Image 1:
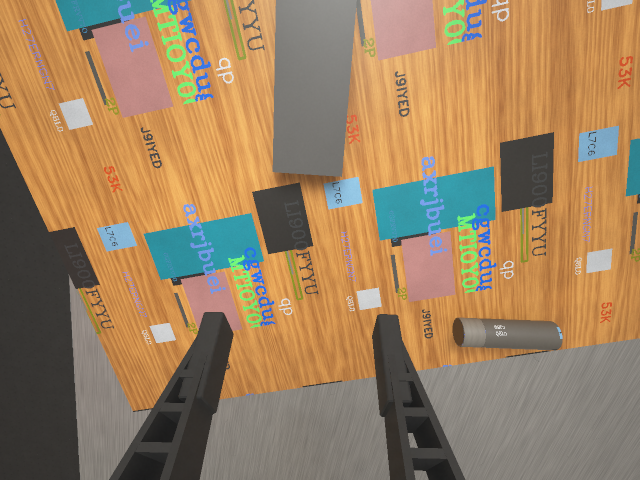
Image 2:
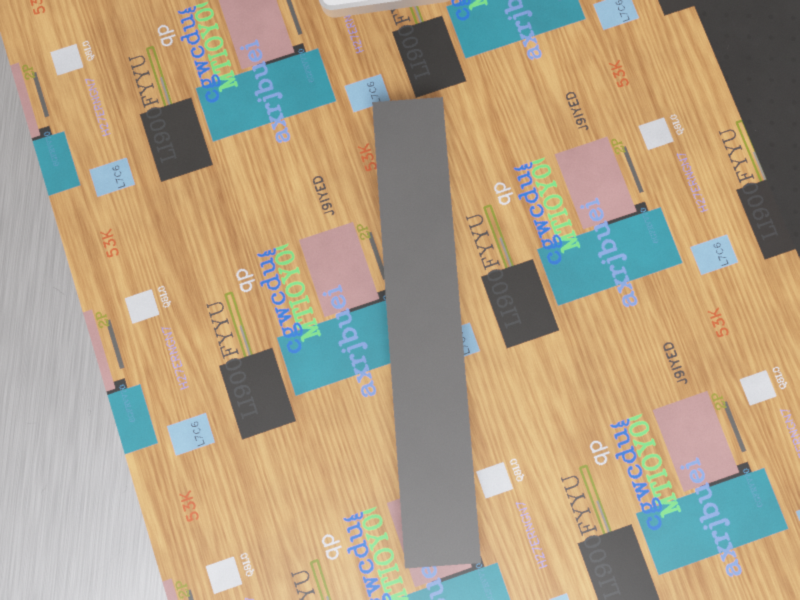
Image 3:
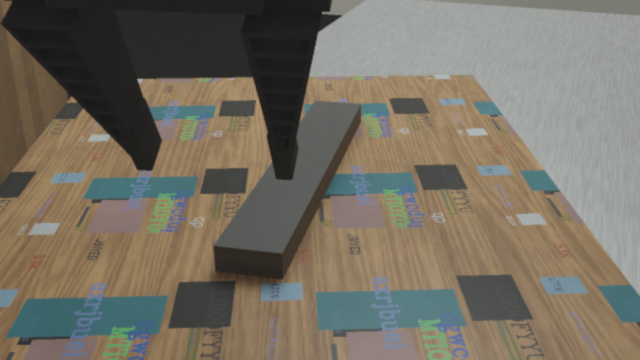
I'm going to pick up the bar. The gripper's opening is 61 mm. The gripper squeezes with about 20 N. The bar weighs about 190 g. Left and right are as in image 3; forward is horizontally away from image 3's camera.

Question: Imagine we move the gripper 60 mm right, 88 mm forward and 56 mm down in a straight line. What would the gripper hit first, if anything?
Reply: Nothing
